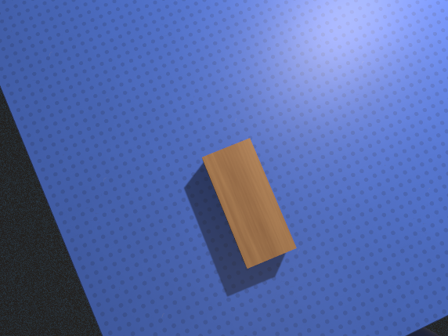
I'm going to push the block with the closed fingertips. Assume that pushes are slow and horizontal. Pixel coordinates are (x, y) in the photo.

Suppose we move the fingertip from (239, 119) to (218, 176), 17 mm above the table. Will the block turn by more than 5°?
Yes.
